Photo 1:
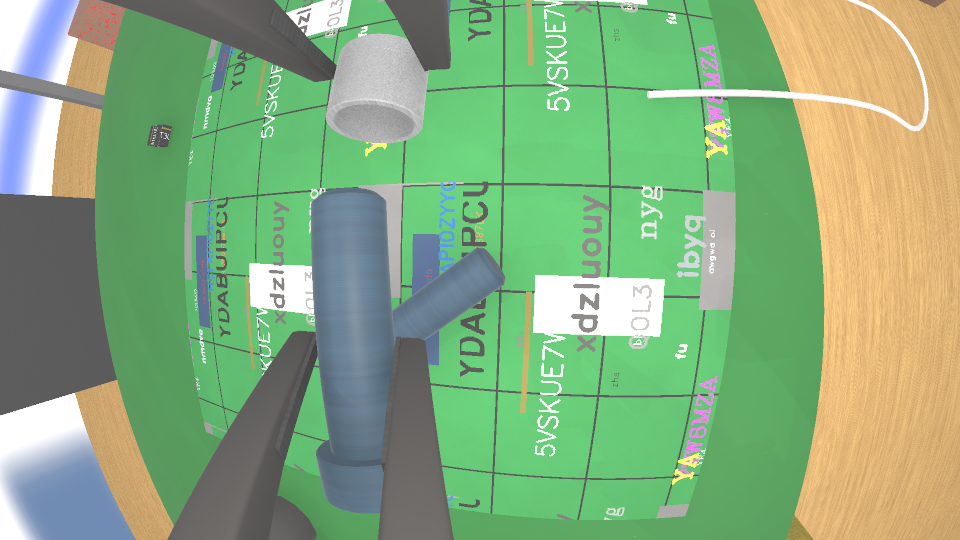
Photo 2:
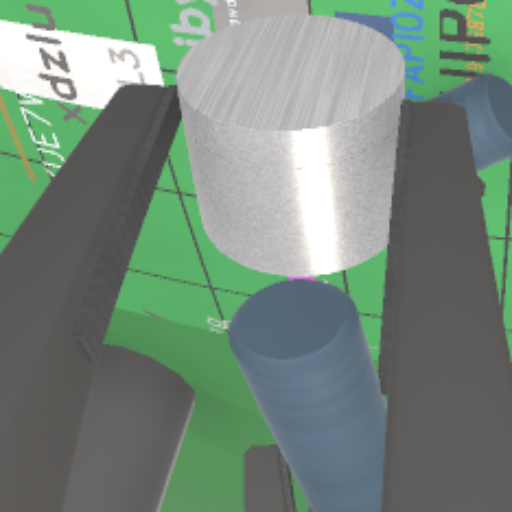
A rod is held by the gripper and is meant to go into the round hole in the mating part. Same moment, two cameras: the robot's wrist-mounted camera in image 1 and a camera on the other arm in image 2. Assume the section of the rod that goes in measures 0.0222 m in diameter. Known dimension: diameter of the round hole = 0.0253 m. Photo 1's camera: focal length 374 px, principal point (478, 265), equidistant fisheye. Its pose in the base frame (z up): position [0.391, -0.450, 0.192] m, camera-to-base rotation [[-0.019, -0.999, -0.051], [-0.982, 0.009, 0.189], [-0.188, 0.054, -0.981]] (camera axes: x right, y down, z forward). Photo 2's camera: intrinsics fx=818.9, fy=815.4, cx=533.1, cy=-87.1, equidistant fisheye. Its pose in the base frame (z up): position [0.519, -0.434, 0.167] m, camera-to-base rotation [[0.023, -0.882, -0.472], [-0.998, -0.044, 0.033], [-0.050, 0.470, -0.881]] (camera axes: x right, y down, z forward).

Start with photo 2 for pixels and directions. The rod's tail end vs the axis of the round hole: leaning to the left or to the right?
Right
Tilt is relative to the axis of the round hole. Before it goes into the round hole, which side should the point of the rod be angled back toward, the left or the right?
It should be angled back toward the right.
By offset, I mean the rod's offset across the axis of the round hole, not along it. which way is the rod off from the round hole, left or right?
left
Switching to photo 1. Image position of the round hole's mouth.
(373, 124)
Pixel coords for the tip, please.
(348, 197)
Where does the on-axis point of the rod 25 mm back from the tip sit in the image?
(351, 283)
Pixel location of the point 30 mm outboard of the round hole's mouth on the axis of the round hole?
(362, 218)
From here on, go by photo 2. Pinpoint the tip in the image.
(289, 317)
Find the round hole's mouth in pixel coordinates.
(304, 206)
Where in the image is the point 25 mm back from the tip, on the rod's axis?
(323, 405)
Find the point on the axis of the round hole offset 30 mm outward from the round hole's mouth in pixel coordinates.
(322, 339)
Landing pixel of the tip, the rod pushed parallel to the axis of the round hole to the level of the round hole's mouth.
(272, 208)
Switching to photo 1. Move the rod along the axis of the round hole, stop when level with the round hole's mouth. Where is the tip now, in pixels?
(358, 123)
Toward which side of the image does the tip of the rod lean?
Left
